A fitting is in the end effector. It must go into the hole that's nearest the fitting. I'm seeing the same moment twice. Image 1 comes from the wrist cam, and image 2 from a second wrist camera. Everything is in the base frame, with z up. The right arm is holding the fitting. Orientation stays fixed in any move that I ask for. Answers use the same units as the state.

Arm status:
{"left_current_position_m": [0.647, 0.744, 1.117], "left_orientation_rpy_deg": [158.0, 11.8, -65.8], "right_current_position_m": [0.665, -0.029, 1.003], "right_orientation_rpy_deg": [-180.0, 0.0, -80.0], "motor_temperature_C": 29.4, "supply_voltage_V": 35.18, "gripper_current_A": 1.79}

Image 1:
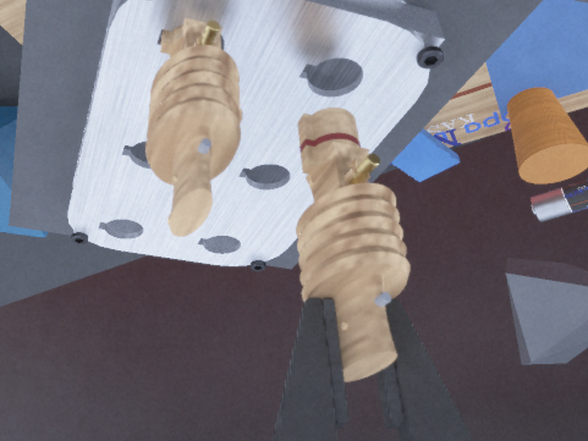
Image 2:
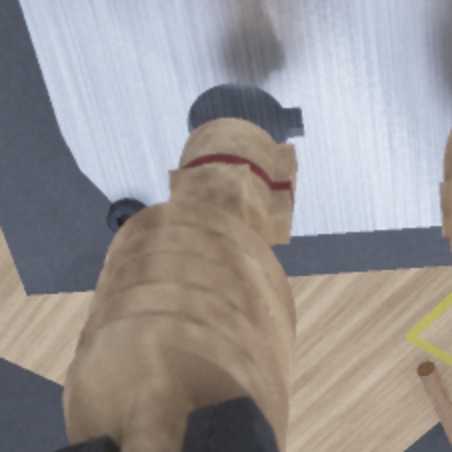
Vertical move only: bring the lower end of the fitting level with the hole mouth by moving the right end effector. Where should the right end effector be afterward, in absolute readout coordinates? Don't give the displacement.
[0.665, -0.029, 0.992]
